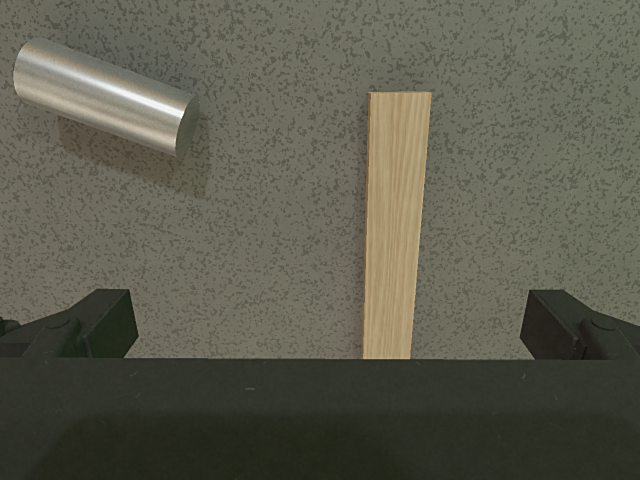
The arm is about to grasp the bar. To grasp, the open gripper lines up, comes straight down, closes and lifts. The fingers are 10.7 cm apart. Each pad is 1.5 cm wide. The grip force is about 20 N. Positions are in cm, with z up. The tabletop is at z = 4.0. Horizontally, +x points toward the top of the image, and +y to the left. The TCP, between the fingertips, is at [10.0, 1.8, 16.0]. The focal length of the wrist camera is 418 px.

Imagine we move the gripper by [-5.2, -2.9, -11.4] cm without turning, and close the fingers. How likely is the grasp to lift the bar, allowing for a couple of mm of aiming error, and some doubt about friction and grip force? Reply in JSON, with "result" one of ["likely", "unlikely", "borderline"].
{"result": "likely"}

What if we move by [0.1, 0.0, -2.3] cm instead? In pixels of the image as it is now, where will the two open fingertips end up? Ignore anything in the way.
[164, 272] and [493, 272]

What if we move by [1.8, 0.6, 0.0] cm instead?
[98, 252] and [512, 252]

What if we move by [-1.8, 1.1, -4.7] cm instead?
[166, 288] and [436, 288]

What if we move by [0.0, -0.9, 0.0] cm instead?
[167, 313] and [557, 314]

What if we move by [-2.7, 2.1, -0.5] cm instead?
[88, 377] and [432, 379]

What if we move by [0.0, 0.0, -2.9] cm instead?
[171, 266] and [486, 267]
